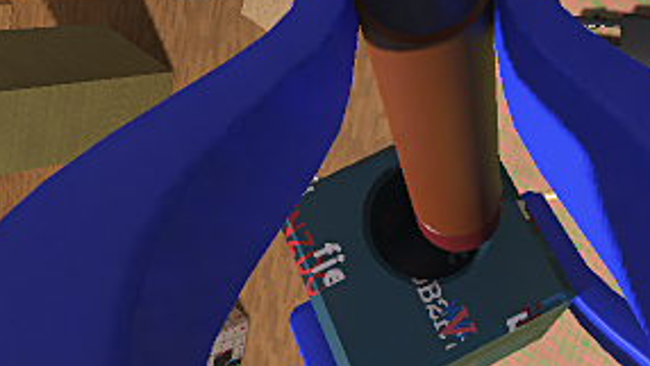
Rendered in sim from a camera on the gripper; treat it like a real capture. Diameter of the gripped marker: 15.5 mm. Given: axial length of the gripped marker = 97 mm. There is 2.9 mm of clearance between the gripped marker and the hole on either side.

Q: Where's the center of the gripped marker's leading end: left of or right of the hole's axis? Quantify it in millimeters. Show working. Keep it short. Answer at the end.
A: Leading end at (458, 210), hole at (427, 218)
Gap along the axis ≈ 1.2 mm
Pushed straight in, it lands at (458, 212)
Its miss has a component of 31.6 px right
Scale that way ≈ 5.5 px/mm
Offset = 31.6 / 5.5 = 5.7 mm
Final answer: 5.7 mm right

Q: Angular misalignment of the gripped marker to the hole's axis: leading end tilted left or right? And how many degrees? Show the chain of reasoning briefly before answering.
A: Leading end at (458, 210)
50 mm back along its center line: (437, 80)
If it were straight, that would be at (469, 108)
The difference has a component of 31.0 px left
At about 7.68 px/mm, that's 31.0 / 7.68 = 4.0 mm
Its back end leans asin(4.0 / 50) = 5° that way, so its leading end points right
Final answer: 5 deg right

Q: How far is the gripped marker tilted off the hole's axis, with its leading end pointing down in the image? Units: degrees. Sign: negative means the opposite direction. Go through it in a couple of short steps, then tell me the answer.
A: Leading end at (458, 210)
50 mm back along its center line: (437, 80)
If it were straight, that would be at (469, 108)
The difference has a component of 29.1 px up in the image
At about 7.13 px/mm, that's 29.1 / 7.13 = 4.1 mm
Its back end leans asin(4.1 / 50) = 5° that way, so its leading end points down in the image
Final answer: 5

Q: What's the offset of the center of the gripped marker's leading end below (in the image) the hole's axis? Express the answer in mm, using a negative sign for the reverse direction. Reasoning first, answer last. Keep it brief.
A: Leading end at (458, 210), hole at (427, 218)
Gap along the axis ≈ 1.2 mm
Pushed straight in, it lands at (458, 212)
Its miss has a component of 5.4 px up in the image
Scale that way ≈ 5.49 px/mm
Offset = 5.4 / 5.49 = 1.0 mm
Final answer: -1.0

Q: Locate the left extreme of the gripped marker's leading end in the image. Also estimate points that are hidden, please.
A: (421, 212)

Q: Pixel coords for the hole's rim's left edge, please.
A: (368, 218)

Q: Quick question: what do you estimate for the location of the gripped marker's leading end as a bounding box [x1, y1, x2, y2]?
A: [421, 175, 495, 247]

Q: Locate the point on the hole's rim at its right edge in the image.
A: (485, 217)

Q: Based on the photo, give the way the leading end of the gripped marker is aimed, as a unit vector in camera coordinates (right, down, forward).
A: [0.12, 0.55, 0.83]

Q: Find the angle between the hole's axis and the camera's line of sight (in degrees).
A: 14

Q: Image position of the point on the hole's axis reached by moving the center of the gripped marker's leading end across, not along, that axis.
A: (427, 216)
